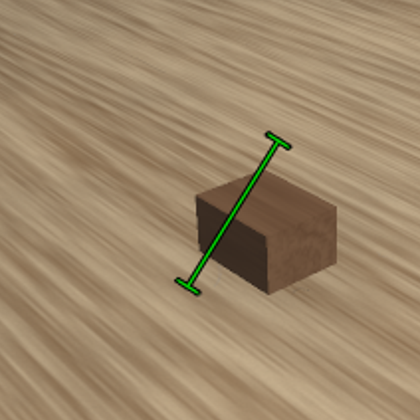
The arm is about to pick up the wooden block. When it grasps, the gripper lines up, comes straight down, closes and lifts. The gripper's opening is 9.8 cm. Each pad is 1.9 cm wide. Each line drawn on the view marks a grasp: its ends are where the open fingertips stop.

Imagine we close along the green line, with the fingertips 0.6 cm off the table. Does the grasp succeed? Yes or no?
No
